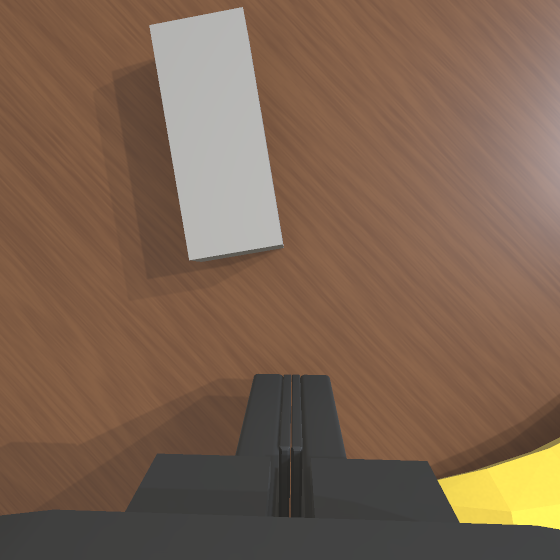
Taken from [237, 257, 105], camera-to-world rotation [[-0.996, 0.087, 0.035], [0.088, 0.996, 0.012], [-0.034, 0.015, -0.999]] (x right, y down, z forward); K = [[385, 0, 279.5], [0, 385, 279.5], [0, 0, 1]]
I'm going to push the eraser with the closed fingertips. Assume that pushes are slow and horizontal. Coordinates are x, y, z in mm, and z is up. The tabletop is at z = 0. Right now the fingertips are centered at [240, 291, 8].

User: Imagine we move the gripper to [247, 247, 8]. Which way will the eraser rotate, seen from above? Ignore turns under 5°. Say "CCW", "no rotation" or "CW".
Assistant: no rotation
